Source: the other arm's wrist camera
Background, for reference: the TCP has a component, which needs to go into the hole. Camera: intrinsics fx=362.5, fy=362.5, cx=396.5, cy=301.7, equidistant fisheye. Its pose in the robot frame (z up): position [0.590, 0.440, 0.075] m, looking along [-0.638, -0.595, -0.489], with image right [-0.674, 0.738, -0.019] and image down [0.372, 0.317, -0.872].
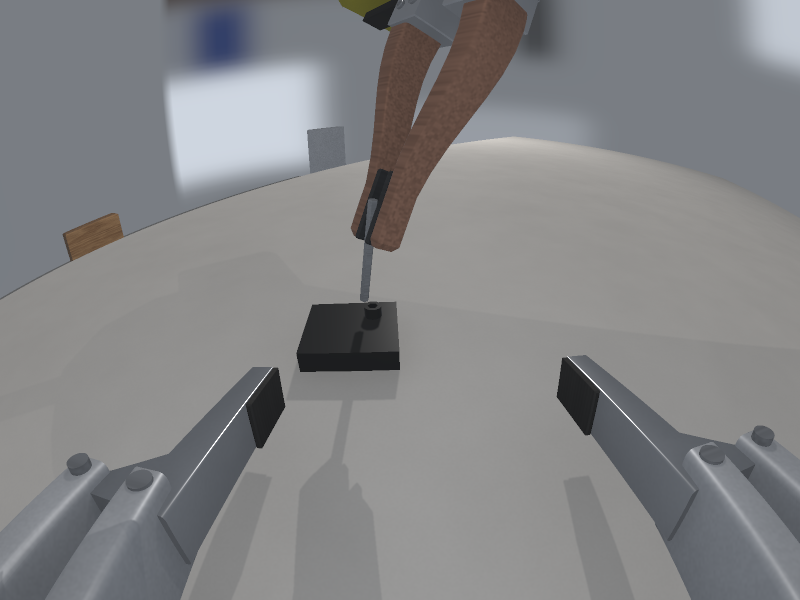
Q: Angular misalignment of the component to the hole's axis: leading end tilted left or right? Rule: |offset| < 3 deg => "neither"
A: Left
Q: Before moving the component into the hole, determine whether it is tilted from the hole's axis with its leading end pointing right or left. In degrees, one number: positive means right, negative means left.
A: -7
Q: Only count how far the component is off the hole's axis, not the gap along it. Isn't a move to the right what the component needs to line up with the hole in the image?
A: Yes
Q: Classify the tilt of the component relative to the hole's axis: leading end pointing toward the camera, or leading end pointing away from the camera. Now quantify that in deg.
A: Away, 5 deg
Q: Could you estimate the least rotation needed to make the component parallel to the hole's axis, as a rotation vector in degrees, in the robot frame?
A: [9, 2, 0]
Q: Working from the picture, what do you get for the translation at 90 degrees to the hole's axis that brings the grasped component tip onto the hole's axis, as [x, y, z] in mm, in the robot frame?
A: [-2.1, 2.0, 0.0]
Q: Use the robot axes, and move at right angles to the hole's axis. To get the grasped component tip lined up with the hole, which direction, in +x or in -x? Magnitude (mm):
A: -x, 2.1 mm
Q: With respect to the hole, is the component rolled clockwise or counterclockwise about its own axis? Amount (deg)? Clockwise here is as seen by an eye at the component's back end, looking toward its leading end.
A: Unclear from this view: probably between 2 deg clockwise and 48 deg counterclockwise. I'd look again from closer, or from another side.
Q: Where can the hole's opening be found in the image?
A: (372,305)
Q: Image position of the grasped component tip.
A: (364,299)
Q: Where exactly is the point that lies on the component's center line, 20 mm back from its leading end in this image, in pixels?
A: (368,248)
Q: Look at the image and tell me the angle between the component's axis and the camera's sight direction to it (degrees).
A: 57 deg
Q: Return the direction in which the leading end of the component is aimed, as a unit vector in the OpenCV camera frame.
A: [-0.12, 0.83, 0.55]
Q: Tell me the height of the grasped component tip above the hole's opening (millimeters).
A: 2.4 mm
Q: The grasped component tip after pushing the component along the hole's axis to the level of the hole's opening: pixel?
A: (364,306)
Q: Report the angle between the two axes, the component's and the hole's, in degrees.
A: 9 deg
